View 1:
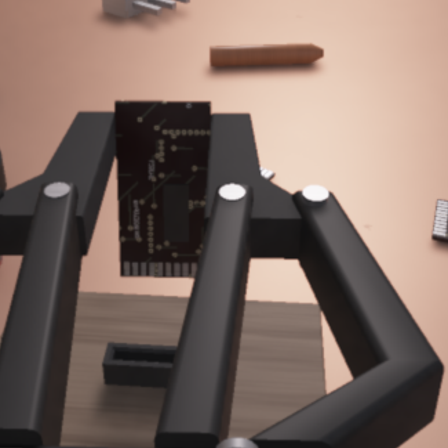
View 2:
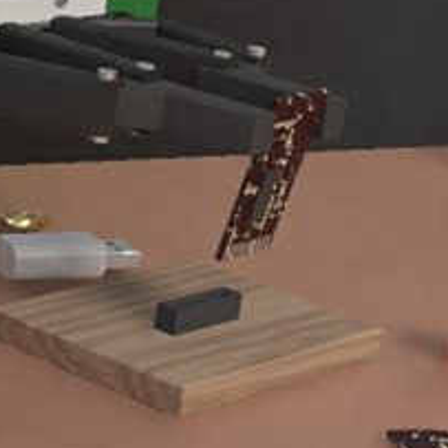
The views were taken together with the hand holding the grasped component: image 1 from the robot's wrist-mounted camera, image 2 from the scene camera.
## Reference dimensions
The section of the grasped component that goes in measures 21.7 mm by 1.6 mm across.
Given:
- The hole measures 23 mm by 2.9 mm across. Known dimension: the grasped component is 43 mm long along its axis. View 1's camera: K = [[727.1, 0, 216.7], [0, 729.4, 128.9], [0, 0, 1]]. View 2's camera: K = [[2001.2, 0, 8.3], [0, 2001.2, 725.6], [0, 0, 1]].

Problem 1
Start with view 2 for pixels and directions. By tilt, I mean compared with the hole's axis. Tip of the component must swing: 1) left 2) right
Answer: 2
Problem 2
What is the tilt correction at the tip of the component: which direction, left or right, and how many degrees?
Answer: Right, 11°
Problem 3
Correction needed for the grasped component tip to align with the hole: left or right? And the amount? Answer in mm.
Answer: 8.6 mm left
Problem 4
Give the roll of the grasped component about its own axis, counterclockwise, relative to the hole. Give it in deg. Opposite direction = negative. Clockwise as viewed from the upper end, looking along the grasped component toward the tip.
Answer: +3
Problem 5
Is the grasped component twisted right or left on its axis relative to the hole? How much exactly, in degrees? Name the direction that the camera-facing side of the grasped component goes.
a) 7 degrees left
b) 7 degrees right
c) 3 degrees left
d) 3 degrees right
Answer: d
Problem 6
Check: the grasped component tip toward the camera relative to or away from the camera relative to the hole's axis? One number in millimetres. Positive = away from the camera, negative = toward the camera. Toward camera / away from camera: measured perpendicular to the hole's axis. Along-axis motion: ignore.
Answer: -6.7
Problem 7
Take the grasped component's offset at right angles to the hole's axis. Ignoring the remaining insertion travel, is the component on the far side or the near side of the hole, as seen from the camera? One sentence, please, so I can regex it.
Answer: It is on the near side.
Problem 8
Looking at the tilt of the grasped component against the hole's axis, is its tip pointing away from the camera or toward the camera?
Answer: away
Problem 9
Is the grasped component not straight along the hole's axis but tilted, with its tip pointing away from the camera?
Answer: yes
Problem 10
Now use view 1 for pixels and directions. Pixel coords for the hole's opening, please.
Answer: (160, 356)
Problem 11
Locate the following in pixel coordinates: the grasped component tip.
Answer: (165, 276)
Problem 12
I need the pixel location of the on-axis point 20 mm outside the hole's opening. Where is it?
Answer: (156, 291)
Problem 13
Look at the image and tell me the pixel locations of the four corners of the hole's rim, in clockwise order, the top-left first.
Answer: (114, 348), (209, 354), (208, 363), (111, 357)
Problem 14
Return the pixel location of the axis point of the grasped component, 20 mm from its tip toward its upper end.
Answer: (164, 198)
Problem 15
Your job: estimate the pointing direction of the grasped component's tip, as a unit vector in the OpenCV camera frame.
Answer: [-0.01, 0.96, 0.28]
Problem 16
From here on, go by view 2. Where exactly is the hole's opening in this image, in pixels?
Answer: (200, 298)
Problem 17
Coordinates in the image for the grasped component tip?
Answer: (241, 253)
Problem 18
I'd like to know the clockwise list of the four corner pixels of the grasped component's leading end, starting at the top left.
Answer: (213, 259), (264, 245), (268, 248), (218, 262)
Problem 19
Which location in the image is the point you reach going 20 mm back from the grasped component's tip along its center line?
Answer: (268, 181)
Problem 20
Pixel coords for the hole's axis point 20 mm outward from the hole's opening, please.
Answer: (212, 222)
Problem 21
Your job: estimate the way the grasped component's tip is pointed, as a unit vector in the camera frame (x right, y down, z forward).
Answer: [-0.26, 0.74, 0.62]
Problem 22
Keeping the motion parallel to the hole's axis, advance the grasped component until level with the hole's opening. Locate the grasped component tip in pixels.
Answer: (232, 310)
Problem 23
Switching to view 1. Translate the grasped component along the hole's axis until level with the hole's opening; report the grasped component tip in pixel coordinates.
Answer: (168, 322)
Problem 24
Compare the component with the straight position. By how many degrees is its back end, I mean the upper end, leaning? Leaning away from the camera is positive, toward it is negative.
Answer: +13°
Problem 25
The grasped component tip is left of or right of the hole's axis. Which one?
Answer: right
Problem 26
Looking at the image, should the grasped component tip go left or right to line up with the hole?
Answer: left
